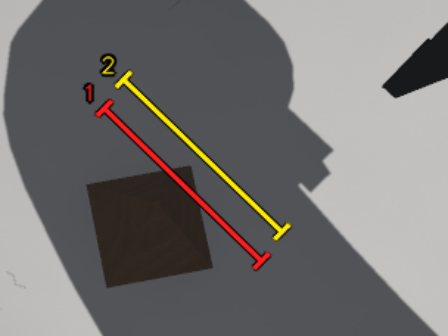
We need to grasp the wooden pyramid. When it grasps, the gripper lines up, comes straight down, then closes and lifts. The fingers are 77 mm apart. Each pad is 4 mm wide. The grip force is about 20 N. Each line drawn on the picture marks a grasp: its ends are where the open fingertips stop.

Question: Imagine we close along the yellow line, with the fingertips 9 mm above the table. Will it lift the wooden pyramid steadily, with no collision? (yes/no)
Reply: no
